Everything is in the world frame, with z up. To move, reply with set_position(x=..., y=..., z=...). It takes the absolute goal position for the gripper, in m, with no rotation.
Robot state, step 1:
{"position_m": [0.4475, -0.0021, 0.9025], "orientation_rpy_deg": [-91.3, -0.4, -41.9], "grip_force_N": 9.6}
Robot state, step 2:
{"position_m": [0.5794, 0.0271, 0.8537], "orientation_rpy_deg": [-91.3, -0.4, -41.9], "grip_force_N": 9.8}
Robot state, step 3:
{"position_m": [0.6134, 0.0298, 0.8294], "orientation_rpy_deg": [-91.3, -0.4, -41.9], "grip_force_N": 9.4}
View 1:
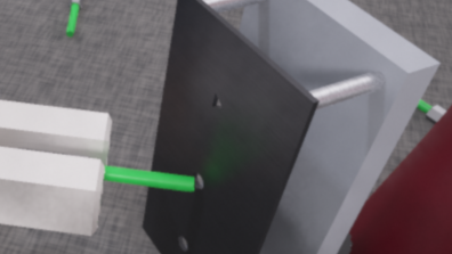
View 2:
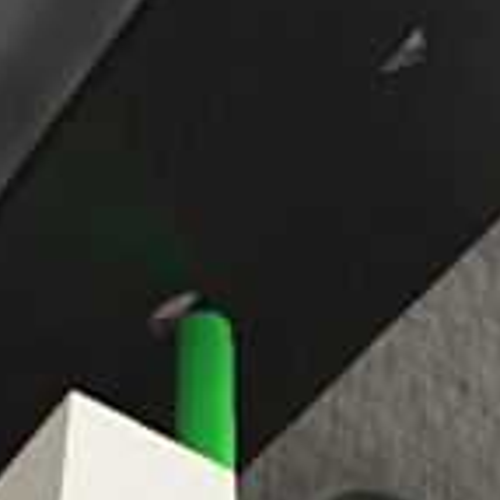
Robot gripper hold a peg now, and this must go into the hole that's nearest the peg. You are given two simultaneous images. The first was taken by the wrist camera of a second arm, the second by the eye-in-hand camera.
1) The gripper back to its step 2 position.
set_position(x=0.5794, y=0.0271, z=0.8537)
